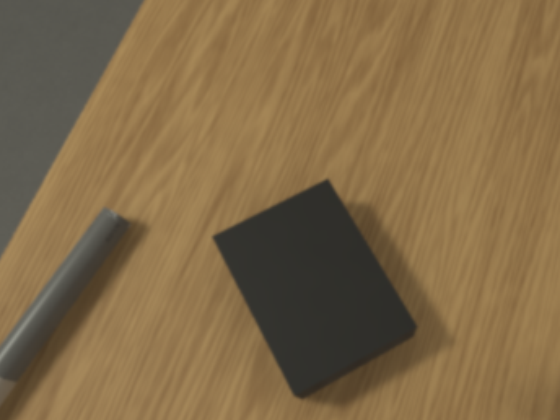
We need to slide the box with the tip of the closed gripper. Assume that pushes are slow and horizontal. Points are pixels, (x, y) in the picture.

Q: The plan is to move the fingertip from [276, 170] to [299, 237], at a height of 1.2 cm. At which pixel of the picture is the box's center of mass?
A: [315, 287]

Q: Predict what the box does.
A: It slides along with almost no turn.
